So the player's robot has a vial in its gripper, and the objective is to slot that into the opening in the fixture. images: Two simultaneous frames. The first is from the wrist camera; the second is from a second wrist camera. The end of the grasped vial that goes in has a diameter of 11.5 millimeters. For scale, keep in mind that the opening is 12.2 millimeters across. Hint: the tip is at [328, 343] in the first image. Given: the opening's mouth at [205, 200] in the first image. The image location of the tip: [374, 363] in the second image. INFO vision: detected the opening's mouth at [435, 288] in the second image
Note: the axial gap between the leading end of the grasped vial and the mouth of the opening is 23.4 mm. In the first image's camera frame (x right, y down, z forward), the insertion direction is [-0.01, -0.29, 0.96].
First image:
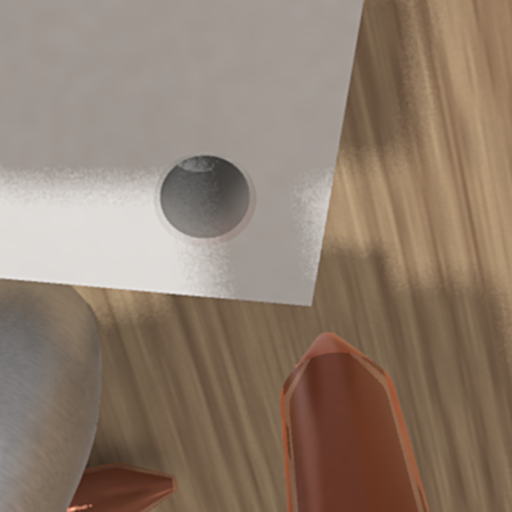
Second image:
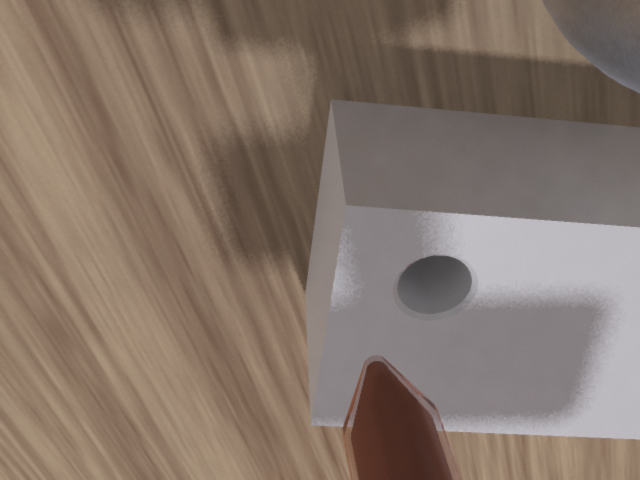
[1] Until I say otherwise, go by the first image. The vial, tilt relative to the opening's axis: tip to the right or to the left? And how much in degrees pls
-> Right, 4 deg
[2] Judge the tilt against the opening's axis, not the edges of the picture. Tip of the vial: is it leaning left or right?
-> Right.
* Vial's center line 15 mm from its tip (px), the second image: [399, 460]
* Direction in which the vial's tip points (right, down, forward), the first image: [0.06, -0.30, 0.95]
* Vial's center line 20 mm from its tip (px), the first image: [350, 472]
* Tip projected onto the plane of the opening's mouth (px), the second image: [358, 255]
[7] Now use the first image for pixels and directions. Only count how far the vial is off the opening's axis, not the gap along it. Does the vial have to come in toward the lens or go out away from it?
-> in
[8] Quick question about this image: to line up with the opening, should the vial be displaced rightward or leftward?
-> It should be displaced leftward.
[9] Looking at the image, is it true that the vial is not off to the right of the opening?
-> No
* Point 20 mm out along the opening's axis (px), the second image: [461, 379]
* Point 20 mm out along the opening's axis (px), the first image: [211, 272]
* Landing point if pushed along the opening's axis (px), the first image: [298, 246]
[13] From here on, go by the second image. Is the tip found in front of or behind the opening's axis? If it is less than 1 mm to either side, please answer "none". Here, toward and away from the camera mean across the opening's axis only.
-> In front
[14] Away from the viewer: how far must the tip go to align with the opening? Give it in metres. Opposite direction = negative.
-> 0.0099
